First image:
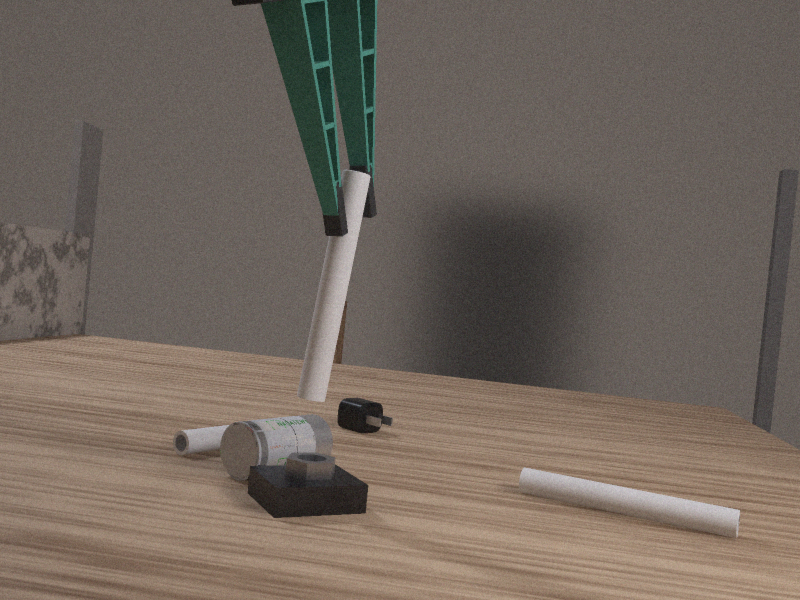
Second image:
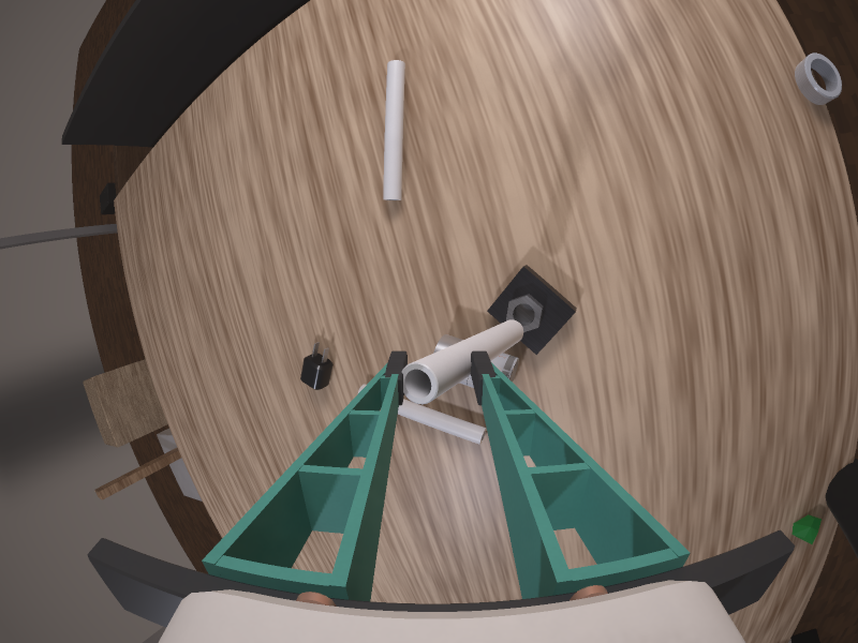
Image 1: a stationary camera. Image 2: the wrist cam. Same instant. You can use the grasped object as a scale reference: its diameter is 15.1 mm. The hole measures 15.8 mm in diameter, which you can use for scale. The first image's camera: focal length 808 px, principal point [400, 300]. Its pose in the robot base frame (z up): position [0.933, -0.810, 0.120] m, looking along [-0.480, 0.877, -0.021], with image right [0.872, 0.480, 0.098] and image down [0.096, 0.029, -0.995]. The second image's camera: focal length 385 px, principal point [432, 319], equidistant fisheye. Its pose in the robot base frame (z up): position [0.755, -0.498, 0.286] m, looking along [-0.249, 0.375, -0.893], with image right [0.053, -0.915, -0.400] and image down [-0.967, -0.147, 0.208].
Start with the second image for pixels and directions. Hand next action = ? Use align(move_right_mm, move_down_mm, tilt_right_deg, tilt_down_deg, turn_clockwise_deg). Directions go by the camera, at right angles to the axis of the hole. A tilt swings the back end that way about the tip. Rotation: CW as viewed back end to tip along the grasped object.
align(1.7, -5.0, 3, 5, 0)
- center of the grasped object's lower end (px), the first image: [310, 398]
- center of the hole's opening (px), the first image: [311, 457]
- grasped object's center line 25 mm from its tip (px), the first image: [320, 352]
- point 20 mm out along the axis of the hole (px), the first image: [315, 420]
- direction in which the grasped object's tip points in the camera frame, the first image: [-0.20, 0.98, 0.00]
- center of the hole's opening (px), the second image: [523, 314]
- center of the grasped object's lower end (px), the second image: [512, 331]
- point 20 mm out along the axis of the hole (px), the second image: [518, 320]
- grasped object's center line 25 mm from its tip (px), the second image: [500, 338]
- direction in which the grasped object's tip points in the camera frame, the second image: [0.45, -0.12, 0.88]
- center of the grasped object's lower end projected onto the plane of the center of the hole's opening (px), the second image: [521, 321]
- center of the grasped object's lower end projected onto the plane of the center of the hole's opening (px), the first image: [305, 455]

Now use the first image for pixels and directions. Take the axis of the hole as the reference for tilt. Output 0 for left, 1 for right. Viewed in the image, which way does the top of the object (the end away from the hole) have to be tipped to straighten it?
0

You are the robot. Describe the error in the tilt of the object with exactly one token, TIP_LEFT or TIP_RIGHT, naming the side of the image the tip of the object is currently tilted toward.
TIP_LEFT
